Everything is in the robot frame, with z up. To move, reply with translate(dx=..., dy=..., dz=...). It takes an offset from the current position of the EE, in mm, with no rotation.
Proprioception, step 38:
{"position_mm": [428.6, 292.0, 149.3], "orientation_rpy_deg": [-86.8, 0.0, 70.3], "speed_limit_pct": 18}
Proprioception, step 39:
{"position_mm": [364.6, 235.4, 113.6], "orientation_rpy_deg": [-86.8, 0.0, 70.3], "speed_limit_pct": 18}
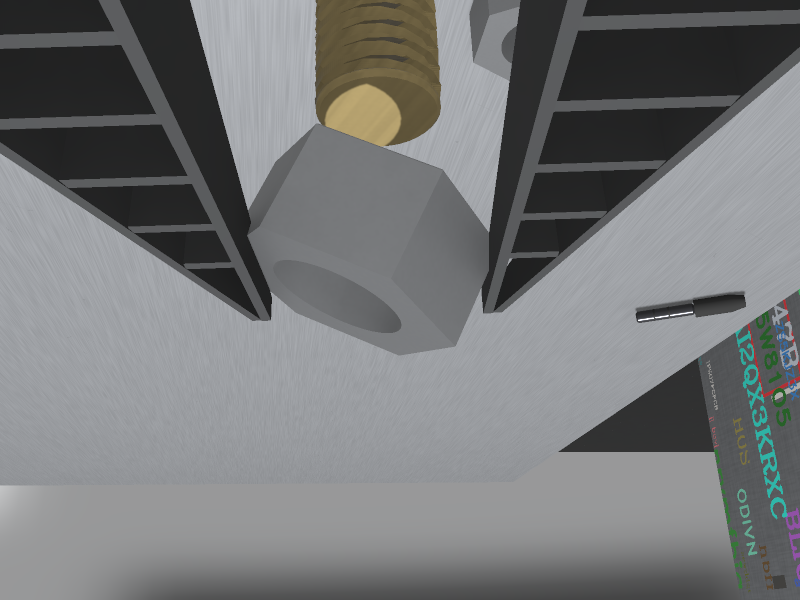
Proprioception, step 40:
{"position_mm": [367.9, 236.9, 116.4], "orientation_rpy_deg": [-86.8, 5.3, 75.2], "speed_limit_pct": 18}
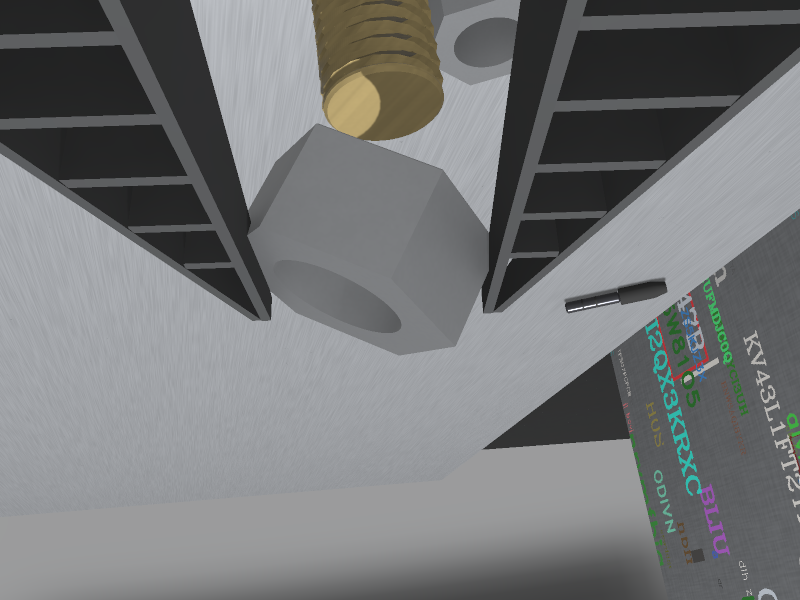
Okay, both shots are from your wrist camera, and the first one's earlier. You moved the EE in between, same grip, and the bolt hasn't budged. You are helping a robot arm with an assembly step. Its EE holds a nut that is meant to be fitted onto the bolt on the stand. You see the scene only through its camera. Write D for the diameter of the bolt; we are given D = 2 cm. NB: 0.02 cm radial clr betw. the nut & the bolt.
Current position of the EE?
[367.9, 236.9, 116.4]
